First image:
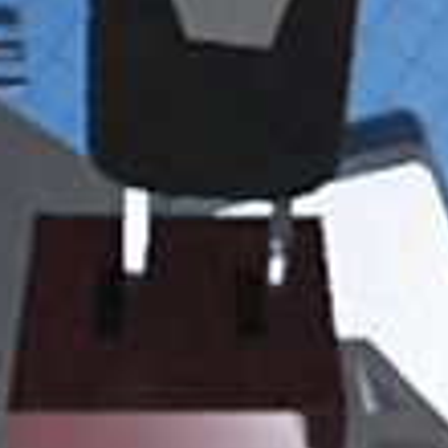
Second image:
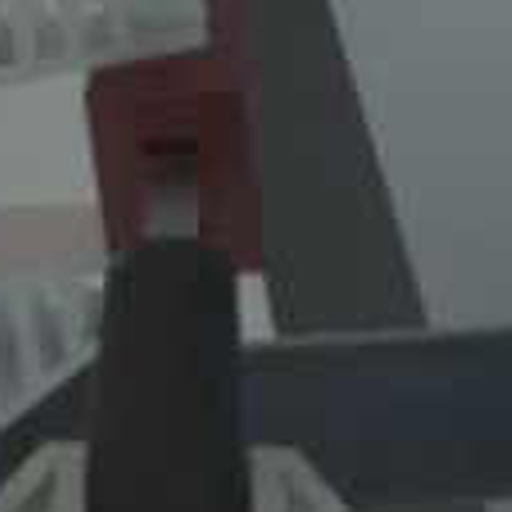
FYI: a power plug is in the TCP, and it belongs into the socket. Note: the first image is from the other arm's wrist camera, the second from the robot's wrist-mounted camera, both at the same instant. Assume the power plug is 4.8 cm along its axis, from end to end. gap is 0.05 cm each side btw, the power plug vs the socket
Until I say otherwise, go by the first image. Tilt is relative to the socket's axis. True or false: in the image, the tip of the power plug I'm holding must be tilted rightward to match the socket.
True
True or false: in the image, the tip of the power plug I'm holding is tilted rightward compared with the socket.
False
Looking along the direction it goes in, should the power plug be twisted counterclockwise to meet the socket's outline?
Yes.
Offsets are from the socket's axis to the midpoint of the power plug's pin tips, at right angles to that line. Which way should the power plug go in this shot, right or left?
It should go left.
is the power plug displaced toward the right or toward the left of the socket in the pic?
toward the right
